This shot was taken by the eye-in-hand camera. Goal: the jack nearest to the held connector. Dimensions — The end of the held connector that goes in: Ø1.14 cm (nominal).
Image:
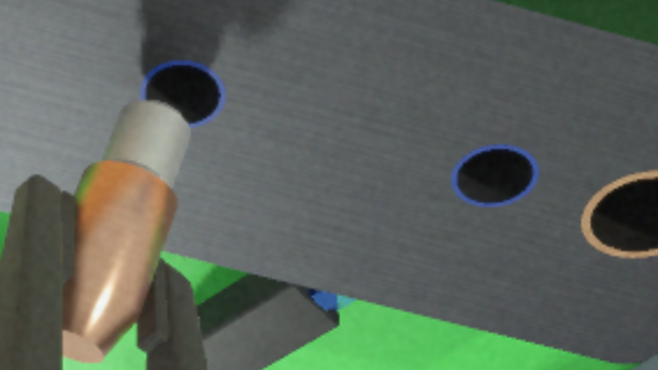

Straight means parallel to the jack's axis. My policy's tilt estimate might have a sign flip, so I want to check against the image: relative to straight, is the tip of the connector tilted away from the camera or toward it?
The tip is tilted toward the camera.
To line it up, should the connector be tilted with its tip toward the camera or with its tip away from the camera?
Tilt it 16.7° with its tip away from the camera.
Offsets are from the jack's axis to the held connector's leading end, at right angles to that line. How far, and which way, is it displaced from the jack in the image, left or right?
3.4 mm left
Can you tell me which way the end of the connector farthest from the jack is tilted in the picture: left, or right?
Left
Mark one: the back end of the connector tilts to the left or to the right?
left
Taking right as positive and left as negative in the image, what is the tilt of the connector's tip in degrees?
13.1°
